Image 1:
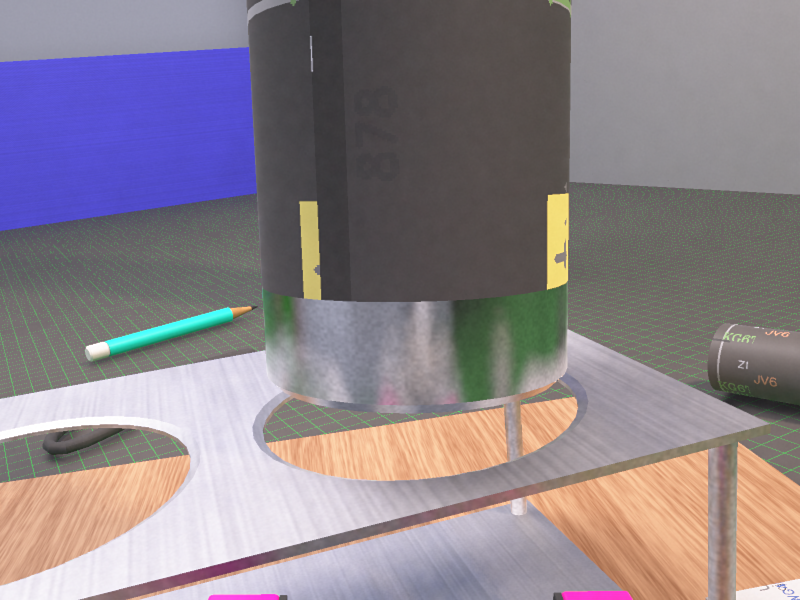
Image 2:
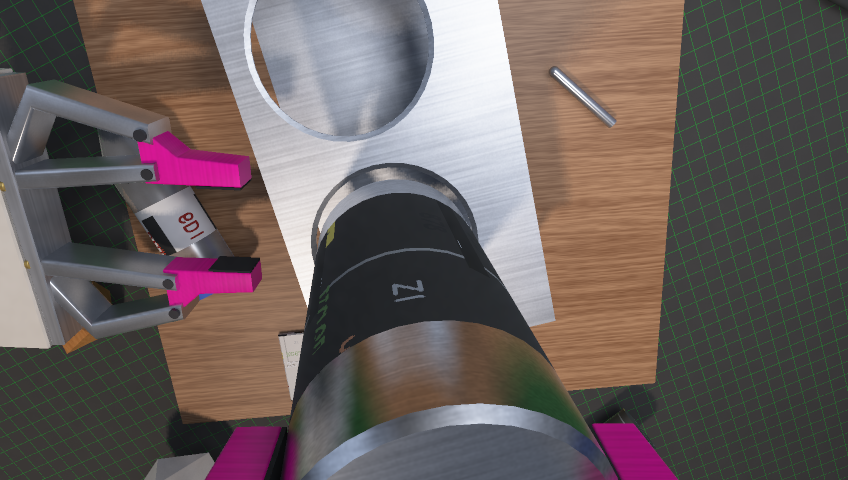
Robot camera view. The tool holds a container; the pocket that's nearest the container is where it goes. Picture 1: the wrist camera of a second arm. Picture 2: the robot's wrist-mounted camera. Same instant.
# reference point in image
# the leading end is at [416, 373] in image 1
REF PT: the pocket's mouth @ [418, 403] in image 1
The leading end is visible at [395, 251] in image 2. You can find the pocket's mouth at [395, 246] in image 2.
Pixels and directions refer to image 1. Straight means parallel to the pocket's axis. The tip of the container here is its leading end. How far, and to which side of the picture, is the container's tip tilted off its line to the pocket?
4.3° to the left

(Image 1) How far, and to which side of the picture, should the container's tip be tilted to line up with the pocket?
4.3° to the right

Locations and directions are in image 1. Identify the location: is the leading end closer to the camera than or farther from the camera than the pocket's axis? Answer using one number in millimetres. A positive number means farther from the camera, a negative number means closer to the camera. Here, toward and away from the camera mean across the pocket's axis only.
0

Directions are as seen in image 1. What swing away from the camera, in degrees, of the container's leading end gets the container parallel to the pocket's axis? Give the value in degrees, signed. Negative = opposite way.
5.4

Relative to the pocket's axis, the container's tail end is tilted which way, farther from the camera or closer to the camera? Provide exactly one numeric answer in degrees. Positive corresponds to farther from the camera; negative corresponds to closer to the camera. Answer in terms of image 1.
5.4
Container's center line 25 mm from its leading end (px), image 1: [413, 252]
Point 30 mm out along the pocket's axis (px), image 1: [404, 262]
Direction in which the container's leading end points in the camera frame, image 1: [0.02, 0.99, 0.17]
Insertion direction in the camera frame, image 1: [0.10, 0.96, 0.26]
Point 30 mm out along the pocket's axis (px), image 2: [394, 272]
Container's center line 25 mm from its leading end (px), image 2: [400, 279]
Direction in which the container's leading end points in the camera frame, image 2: [-0.13, -0.38, 0.92]
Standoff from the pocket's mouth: 7 mm
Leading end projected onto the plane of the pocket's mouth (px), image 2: [395, 246]
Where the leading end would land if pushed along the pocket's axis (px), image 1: [419, 403]

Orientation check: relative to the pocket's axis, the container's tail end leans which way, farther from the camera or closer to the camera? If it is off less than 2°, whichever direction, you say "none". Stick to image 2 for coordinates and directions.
Farther

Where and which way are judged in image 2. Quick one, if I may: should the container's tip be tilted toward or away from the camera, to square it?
Away

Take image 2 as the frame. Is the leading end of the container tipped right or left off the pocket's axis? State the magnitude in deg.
5.4° left

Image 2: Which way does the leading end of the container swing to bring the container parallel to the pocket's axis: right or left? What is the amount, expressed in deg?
5.4° right
